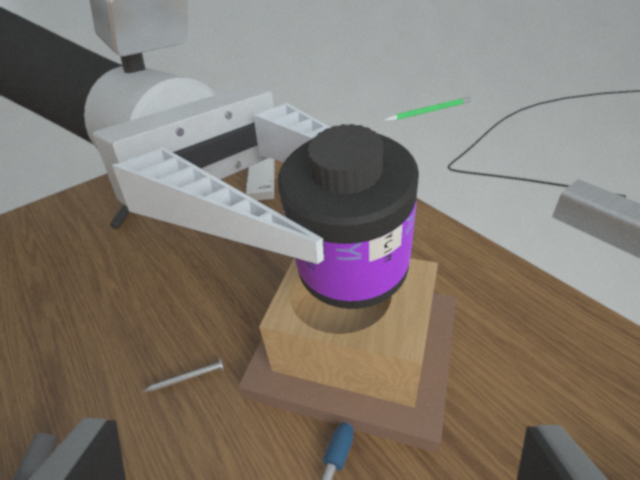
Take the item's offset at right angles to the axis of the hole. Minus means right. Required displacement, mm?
7.8 mm
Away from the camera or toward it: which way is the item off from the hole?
toward
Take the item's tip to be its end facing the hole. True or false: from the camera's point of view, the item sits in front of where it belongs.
True
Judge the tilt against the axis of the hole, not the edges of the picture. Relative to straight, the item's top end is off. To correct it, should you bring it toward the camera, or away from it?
away
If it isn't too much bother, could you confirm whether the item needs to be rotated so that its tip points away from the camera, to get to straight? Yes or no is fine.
No
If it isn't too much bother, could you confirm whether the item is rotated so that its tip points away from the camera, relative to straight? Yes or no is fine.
Yes
